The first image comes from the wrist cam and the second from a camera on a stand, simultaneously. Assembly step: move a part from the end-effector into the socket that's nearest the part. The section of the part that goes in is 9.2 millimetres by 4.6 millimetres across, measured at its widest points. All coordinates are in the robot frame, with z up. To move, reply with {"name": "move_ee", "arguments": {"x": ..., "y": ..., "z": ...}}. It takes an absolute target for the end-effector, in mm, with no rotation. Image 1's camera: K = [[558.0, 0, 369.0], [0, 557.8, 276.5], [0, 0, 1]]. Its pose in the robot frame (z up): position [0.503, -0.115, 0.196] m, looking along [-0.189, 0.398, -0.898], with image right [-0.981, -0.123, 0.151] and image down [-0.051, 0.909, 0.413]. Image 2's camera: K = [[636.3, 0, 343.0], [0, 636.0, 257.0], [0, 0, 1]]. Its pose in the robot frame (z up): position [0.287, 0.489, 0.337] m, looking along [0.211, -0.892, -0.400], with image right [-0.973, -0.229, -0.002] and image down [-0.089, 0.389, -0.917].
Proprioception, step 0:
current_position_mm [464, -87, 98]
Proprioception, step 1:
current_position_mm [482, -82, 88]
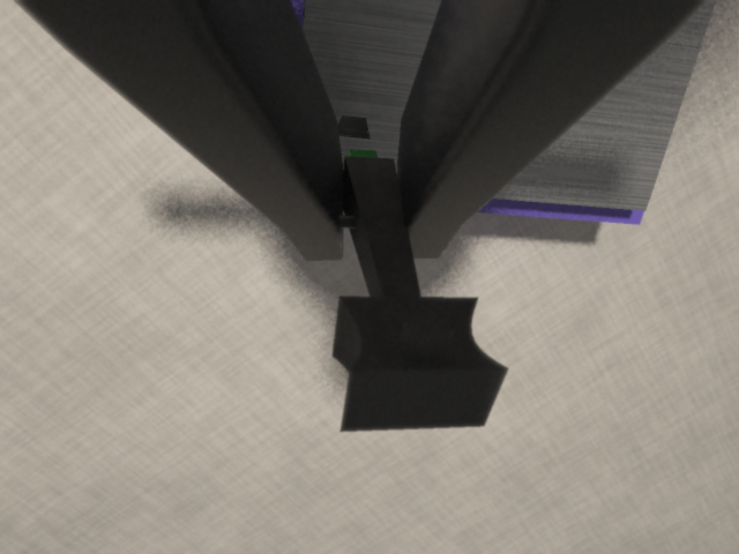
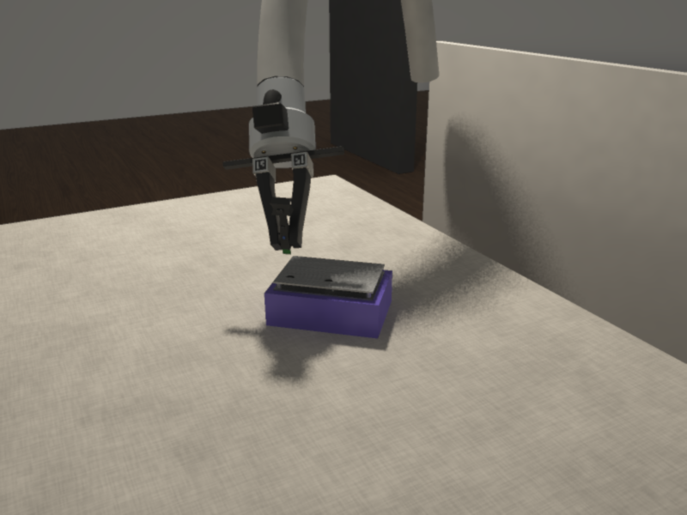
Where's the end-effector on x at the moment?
482

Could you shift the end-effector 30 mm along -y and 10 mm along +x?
{"name": "move_ee", "arguments": {"x": 492, "y": -112, "z": 88}}
